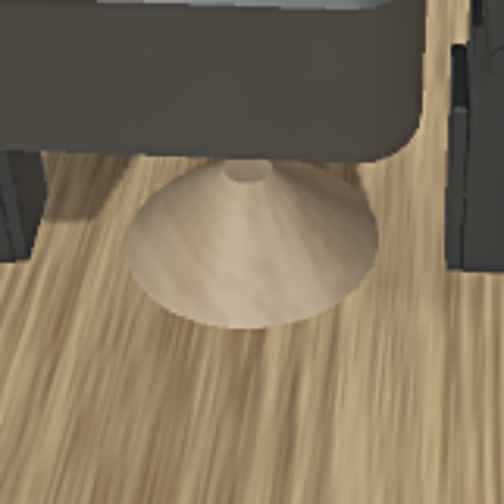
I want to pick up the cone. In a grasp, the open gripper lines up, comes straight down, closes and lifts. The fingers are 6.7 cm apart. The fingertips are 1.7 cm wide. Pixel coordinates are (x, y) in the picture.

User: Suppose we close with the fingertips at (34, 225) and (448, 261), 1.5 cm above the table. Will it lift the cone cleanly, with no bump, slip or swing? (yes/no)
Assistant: no
